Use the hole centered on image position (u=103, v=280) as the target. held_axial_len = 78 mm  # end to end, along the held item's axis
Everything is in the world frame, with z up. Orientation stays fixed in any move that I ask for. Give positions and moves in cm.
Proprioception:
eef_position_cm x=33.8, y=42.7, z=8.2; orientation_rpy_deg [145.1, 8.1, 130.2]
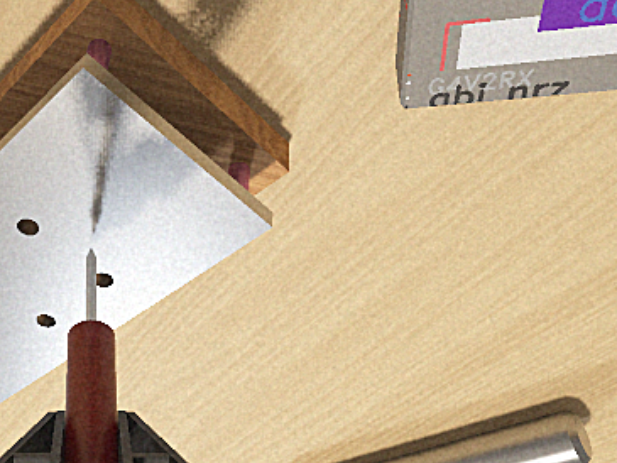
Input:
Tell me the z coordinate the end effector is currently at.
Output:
8.2 cm
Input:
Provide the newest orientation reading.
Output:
[145.1, 8.1, 130.2]
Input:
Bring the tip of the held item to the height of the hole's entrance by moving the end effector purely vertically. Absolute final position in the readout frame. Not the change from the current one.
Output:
x=33.8, y=42.7, z=8.0
